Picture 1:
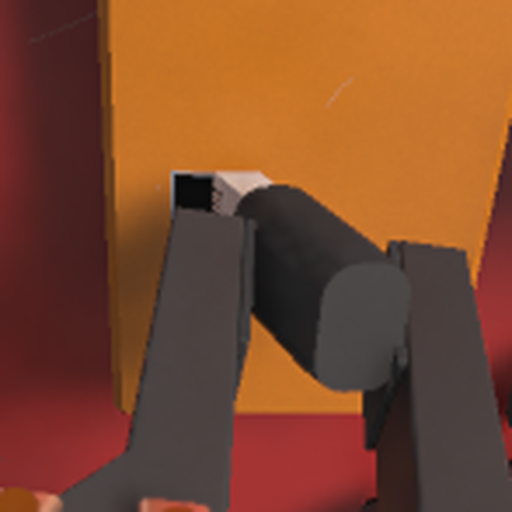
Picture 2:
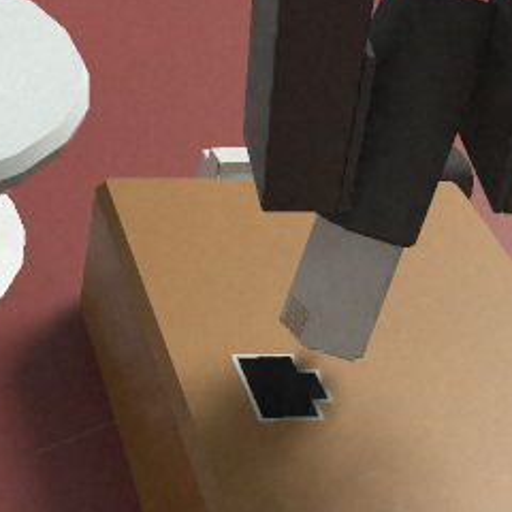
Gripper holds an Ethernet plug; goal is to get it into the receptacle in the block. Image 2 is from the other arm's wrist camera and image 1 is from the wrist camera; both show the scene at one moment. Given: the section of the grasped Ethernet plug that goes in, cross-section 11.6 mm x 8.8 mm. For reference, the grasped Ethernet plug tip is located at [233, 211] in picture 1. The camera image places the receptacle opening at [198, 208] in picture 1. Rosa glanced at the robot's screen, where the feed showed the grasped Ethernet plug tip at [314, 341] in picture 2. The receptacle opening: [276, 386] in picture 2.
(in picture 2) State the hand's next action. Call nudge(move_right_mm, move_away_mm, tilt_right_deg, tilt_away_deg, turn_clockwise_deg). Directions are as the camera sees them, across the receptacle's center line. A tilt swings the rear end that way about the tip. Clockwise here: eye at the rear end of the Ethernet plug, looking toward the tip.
nudge(-3.3, -4.7, -8, -24, -6)
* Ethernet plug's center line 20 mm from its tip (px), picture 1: [283, 257]
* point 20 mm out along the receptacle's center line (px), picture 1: [200, 297]
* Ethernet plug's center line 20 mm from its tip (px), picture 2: [371, 187]
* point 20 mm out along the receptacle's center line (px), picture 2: [306, 247]
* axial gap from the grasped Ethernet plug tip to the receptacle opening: 4.5 mm
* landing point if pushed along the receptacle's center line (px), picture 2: [308, 371]
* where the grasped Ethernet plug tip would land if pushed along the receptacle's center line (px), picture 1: [232, 192]
